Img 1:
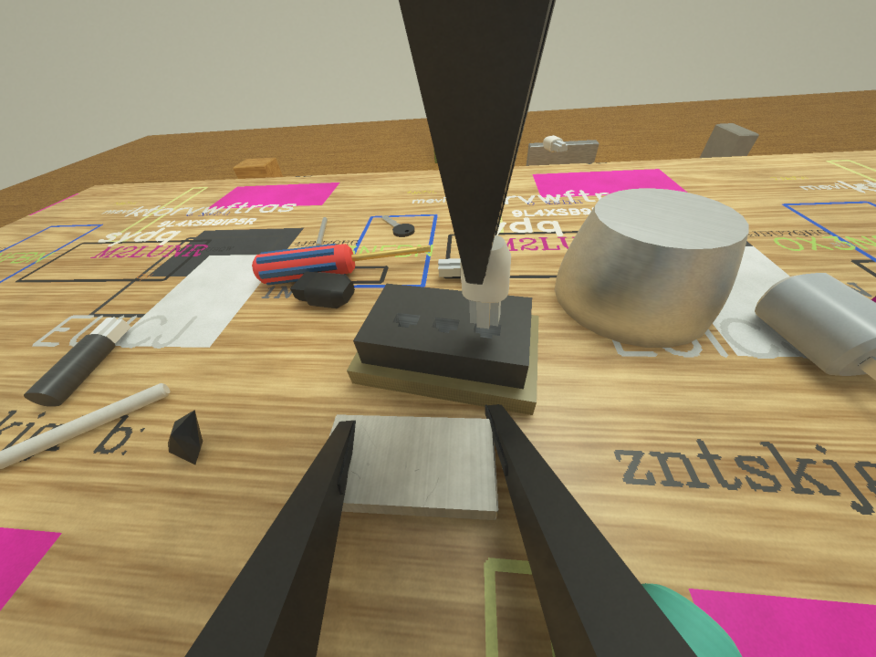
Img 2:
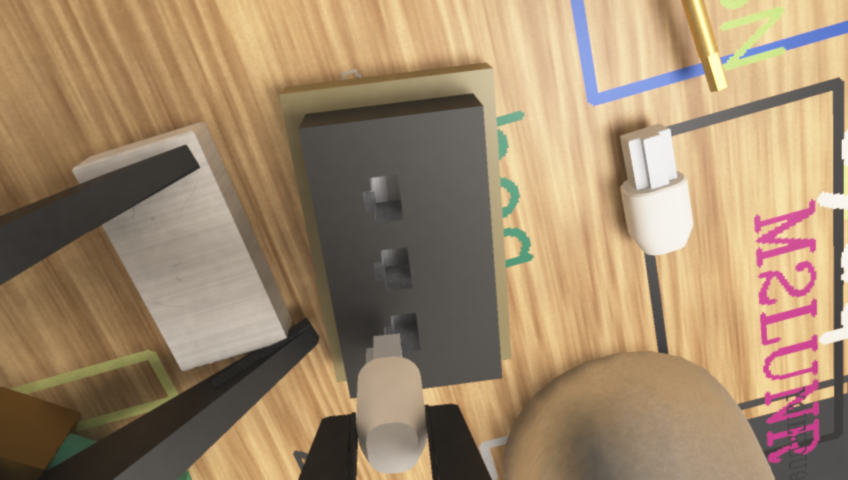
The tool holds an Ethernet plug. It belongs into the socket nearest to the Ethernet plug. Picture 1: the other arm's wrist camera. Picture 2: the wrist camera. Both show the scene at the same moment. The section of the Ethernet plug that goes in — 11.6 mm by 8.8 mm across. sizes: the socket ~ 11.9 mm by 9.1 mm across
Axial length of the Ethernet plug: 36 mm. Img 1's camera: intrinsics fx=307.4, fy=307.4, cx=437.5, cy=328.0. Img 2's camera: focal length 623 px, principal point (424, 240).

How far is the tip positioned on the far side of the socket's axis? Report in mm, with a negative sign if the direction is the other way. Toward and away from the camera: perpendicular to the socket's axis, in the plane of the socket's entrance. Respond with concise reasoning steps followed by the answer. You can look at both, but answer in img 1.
Img 1: tip at (485, 319), socket at (487, 328)
Img 2: tip at (388, 354), socket at (405, 333)
Let g be the gap along the axis, d the offset away from img 1's camera, and s the offset to the right in img 1
s ≈ -1.2 mm
In img 1 it looks 3.8 mm out along the axis: 0.7 g + 0.71 d = 3.8
In img 2 it looks -4.7 mm across the axis (right is positive): 0.99 d + 0.14 s = -4.7
Solving: g = 10.1 mm, d = -4.6 mm
Answer: -4.6
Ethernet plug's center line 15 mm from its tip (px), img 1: (485, 291)
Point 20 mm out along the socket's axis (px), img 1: (489, 294)
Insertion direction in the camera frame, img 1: [0.07, 0.70, 0.71]
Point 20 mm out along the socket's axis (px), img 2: (409, 377)
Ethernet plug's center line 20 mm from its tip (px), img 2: (390, 401)
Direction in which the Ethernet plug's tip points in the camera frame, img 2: [-0.08, -0.36, 0.93]
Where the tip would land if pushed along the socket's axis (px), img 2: (388, 333)
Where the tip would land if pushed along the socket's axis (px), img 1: (484, 335)
